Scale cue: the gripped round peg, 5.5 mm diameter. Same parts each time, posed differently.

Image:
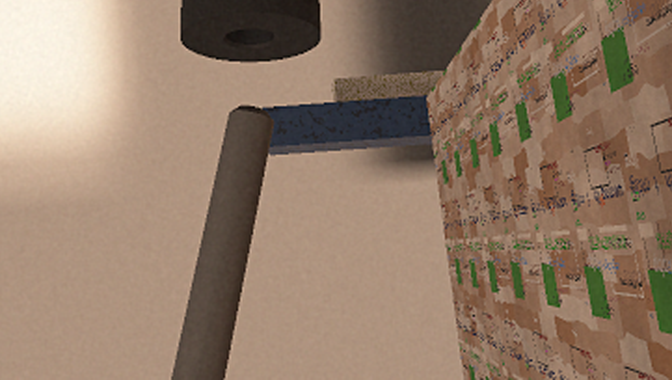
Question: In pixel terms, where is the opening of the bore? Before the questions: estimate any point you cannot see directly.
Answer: (250, 38)

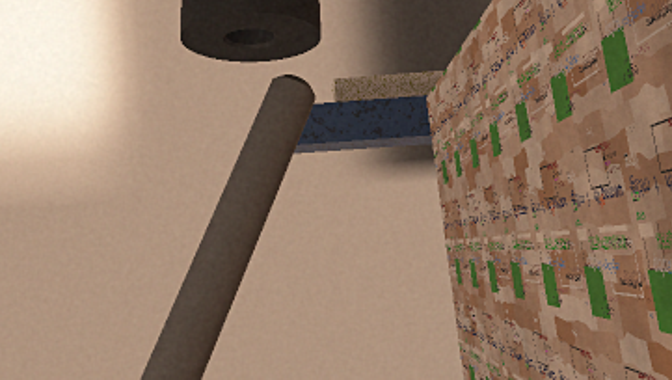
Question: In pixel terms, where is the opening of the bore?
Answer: (250, 38)

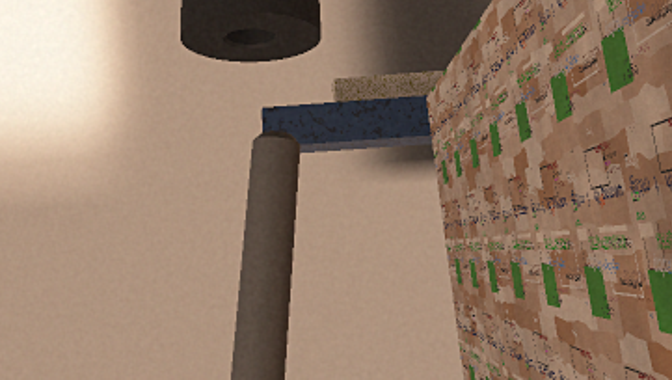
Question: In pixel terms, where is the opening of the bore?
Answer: (250, 38)
